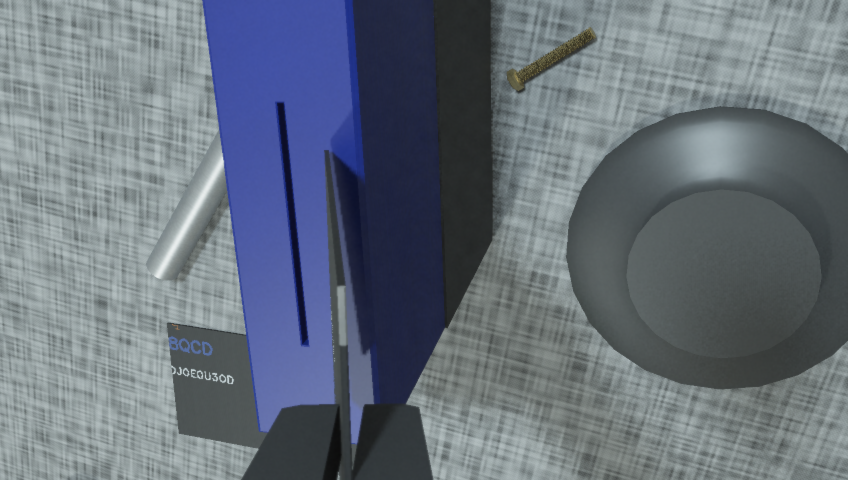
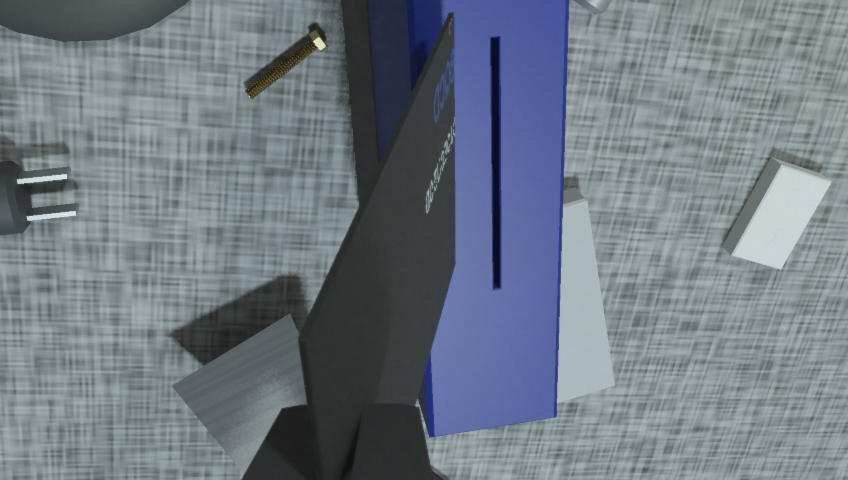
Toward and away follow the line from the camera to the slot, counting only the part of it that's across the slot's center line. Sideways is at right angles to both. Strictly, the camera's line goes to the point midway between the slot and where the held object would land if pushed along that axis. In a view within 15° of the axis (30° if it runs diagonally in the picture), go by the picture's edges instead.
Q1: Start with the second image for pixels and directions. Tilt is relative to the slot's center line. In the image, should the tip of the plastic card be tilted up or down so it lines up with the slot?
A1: down

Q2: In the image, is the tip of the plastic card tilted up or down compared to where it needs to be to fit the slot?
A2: up

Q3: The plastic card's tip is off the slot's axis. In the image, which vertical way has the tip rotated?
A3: Up

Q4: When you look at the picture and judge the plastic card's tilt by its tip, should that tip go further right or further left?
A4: The tip should go further left.

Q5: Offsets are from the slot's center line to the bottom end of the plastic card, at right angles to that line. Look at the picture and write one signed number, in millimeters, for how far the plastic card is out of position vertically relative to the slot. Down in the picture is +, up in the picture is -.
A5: -7.8 mm

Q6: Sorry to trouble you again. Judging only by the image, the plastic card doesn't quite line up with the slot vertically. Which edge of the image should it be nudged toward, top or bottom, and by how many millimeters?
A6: Bottom, 7.8 mm

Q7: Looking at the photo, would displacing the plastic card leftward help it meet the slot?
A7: No

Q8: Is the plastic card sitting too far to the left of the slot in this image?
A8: Yes
